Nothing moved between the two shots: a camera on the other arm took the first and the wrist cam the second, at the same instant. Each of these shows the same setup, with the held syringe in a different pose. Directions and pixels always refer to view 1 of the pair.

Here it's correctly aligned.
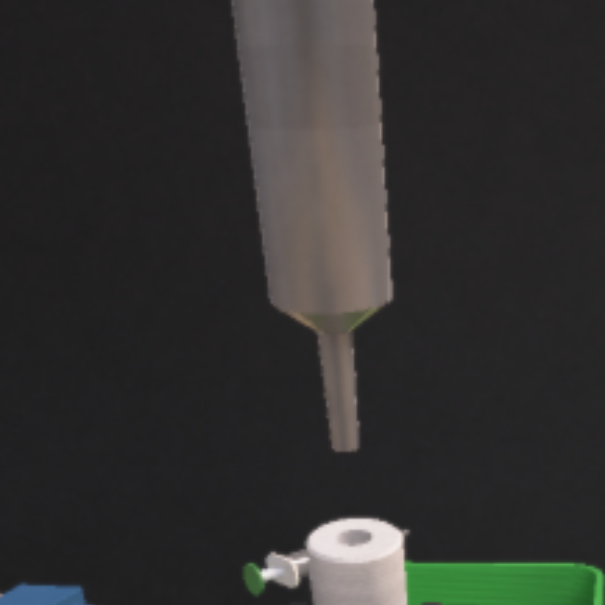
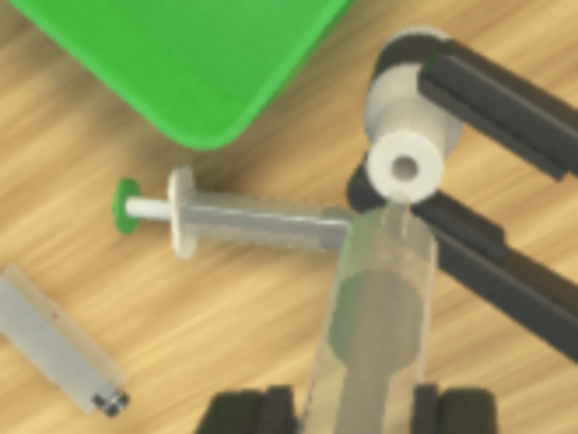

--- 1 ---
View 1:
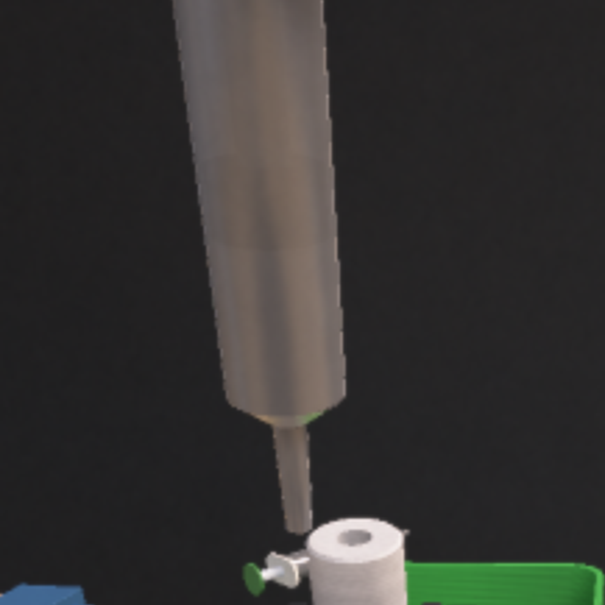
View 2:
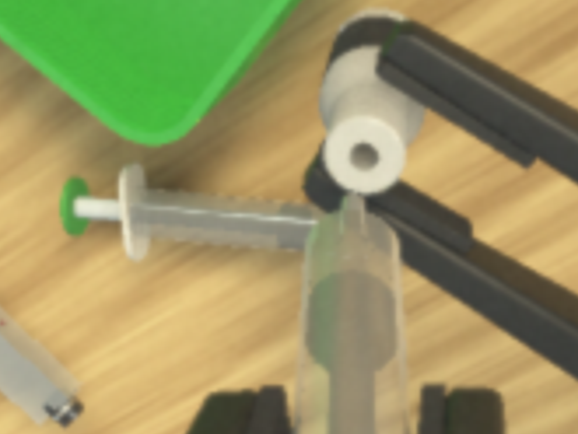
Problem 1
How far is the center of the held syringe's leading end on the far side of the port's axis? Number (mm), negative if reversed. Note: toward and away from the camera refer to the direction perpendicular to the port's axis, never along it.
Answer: -0.6
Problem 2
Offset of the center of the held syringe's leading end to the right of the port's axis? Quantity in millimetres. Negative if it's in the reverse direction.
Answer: -5.9
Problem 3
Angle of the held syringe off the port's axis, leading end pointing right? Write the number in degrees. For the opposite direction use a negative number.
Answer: -2
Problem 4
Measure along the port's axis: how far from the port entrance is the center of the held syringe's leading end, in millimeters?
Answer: 2.2 mm

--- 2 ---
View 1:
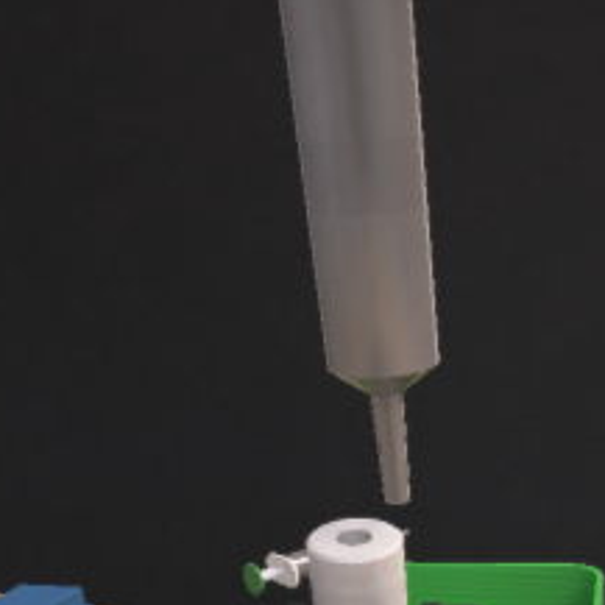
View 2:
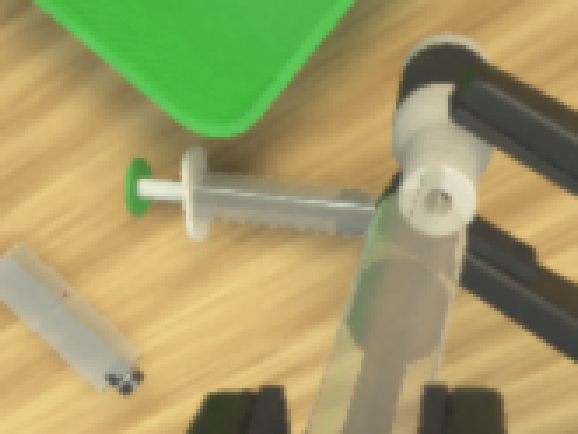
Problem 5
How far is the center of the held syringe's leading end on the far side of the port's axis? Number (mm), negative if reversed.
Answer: +2.7
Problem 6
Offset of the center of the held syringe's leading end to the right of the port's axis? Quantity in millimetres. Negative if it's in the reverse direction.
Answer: +5.3
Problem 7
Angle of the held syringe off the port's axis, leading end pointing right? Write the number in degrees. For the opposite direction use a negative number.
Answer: +2
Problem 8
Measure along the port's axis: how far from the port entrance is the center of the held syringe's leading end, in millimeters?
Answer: 3.0 mm

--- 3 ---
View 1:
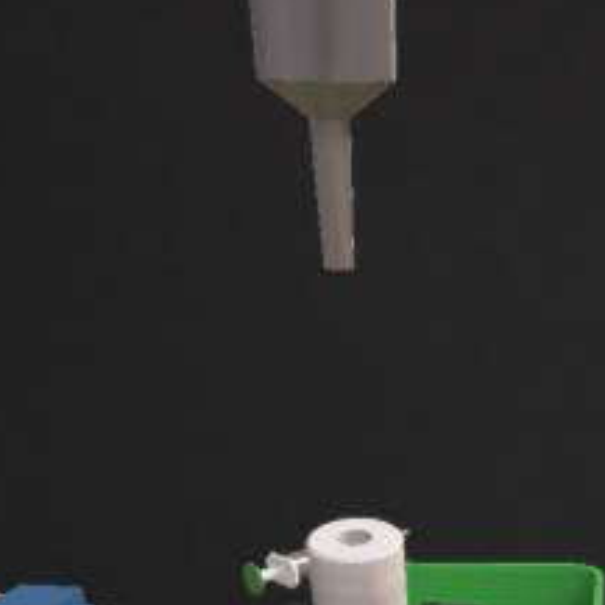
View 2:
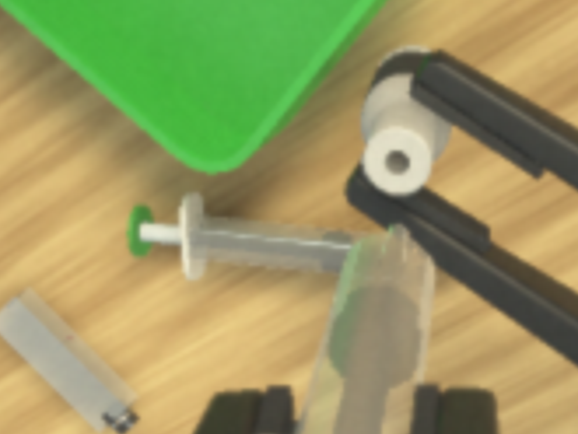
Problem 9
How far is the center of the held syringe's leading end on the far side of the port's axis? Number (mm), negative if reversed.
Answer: -2.2
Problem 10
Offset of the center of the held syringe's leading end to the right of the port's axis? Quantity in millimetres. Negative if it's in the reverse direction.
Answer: +1.0
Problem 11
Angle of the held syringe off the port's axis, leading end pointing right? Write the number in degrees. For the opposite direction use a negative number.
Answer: -2
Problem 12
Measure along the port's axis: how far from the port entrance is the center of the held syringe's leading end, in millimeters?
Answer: 29.7 mm

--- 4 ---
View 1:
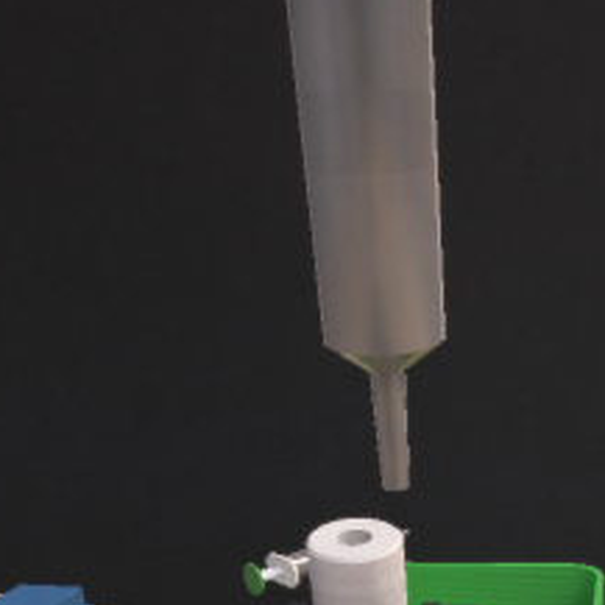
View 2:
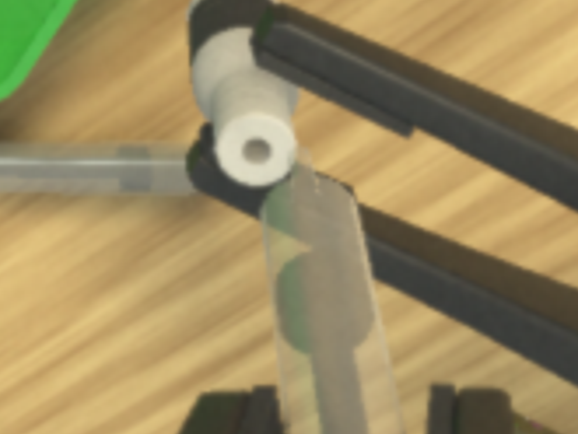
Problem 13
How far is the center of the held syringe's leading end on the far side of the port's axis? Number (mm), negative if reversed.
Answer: -3.5
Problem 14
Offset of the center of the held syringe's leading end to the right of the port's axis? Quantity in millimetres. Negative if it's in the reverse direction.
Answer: +5.0
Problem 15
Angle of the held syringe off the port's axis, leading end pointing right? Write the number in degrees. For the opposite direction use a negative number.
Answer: +1
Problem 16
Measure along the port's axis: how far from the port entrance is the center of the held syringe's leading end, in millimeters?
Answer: 7.5 mm

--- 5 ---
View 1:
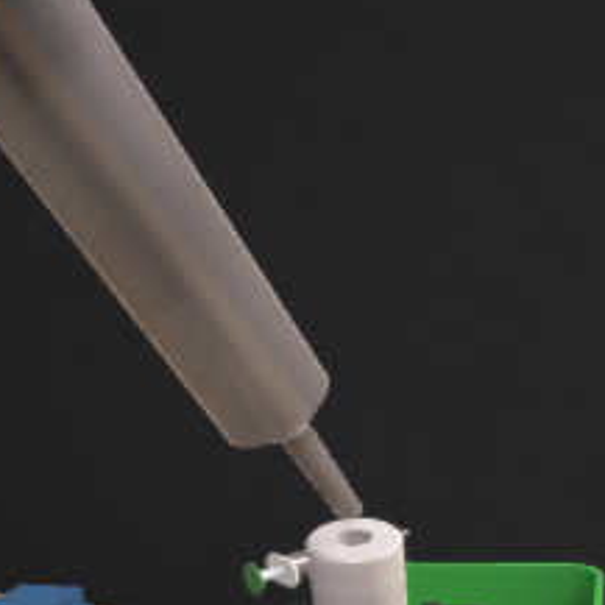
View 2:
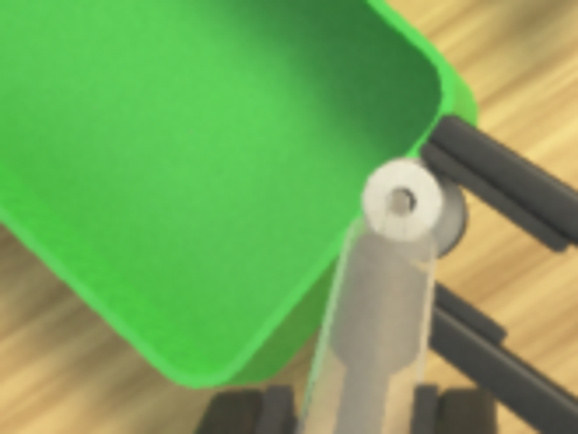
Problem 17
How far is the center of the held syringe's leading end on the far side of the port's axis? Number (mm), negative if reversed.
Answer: 0.0
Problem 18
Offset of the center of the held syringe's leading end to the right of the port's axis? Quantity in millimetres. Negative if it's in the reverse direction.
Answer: 0.0
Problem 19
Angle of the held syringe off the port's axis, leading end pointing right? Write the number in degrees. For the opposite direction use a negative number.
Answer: +25
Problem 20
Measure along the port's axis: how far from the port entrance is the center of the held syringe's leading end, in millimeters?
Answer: 3.0 mm
